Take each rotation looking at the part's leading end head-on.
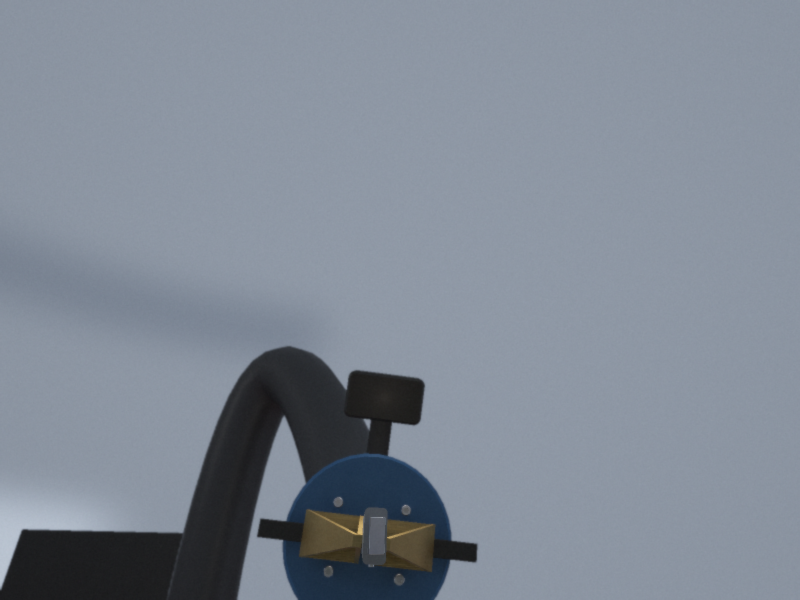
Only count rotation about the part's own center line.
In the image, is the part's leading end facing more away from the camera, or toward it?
toward
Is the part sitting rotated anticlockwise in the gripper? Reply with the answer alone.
yes
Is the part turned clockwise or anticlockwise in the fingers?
anticlockwise
